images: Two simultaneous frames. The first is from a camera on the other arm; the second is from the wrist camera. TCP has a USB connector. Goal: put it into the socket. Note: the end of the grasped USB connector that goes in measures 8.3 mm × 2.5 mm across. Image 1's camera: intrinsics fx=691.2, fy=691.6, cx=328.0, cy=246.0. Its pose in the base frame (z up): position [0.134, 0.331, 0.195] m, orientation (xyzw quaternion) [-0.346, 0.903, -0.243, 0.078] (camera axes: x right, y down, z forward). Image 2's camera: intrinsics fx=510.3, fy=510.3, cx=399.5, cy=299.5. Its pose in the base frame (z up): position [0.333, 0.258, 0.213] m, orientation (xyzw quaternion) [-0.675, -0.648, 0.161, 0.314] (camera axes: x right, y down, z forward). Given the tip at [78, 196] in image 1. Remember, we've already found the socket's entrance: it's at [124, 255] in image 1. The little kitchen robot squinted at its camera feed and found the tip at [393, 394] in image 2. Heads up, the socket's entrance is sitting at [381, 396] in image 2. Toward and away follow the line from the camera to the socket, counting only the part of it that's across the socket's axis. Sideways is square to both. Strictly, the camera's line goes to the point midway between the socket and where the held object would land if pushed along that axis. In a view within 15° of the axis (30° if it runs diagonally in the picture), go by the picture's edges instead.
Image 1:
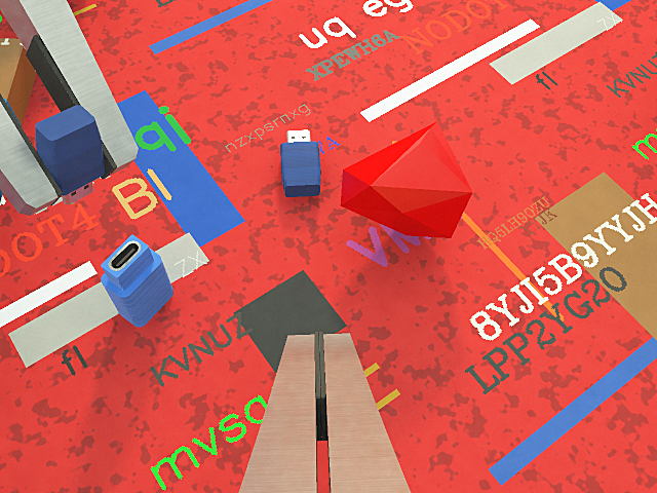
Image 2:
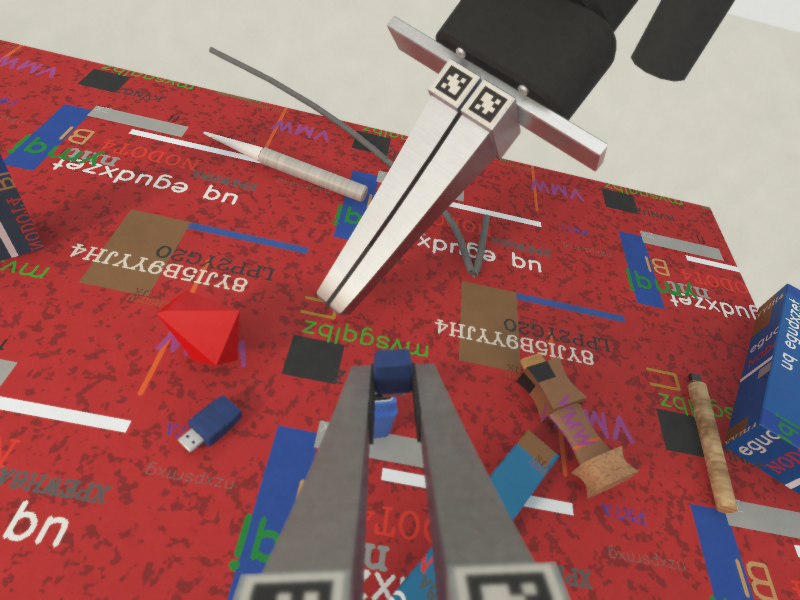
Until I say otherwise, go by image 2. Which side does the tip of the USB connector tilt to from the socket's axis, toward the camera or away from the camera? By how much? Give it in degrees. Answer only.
4 degrees away

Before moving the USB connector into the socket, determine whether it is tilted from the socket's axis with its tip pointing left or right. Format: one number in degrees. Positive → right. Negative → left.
11

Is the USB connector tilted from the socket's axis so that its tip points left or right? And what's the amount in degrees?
11 degrees right

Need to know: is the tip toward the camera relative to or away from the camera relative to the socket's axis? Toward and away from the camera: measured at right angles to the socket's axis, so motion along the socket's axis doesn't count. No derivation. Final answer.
toward

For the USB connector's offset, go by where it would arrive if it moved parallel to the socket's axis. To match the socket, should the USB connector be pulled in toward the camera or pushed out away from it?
Pushed out

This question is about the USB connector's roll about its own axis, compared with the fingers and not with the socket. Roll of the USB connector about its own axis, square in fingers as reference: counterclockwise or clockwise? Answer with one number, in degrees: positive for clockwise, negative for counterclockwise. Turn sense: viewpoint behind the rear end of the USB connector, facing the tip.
-2

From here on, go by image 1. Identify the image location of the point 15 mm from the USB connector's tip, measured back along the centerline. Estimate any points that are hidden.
[71, 153]

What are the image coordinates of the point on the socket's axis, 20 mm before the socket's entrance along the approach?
[106, 216]

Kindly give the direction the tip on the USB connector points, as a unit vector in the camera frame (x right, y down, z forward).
[-0.16, 0.60, 0.78]

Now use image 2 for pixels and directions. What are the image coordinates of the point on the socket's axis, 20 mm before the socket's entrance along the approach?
[389, 371]

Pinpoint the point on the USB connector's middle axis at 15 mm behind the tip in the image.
[393, 373]

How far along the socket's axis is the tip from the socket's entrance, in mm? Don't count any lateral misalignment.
19.8 mm

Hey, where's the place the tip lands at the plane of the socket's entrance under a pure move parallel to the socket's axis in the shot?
[384, 418]

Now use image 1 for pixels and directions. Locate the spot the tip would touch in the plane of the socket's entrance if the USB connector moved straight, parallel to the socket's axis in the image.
[99, 236]

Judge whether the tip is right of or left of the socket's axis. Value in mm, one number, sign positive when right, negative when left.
-3.8

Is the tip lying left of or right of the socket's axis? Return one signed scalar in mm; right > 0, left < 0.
-3.8

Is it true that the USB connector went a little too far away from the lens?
Yes

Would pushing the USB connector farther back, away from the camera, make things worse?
Yes
